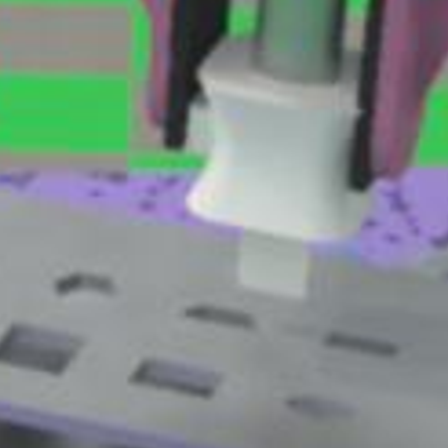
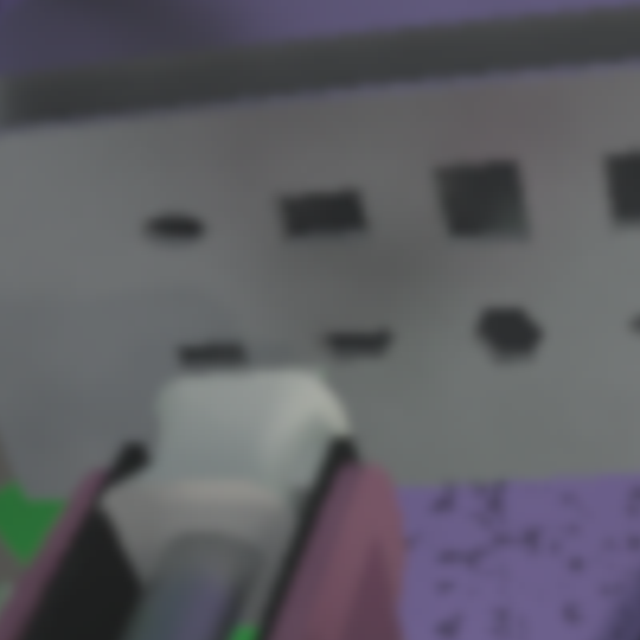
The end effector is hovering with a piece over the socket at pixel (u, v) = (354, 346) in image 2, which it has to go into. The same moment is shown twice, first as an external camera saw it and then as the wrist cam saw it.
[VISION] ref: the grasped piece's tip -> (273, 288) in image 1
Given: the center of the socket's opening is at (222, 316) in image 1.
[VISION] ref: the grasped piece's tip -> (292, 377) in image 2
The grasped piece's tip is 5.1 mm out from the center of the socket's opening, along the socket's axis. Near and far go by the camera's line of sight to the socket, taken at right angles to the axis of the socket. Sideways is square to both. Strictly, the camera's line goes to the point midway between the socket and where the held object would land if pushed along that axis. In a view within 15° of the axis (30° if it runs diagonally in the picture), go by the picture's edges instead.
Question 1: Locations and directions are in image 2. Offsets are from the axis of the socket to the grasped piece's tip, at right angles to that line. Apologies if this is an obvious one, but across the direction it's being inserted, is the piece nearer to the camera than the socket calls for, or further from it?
further

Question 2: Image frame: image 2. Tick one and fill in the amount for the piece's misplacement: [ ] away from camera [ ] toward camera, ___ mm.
Away from camera, 4 mm

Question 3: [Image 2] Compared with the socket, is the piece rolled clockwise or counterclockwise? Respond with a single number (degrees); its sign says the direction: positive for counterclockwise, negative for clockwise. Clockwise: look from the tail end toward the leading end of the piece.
2

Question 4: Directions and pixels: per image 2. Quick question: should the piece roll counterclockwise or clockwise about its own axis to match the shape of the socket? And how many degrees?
Clockwise, 2°

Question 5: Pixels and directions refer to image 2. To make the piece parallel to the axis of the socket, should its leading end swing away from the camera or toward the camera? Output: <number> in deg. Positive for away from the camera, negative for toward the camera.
2

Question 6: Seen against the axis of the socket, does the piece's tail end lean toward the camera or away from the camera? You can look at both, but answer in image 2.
Away
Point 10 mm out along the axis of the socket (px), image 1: (225, 244)
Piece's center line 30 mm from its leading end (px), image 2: (209, 564)
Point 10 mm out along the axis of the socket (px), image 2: (334, 398)
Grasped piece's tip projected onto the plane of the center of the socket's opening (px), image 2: (304, 352)
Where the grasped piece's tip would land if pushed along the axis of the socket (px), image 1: (271, 325)
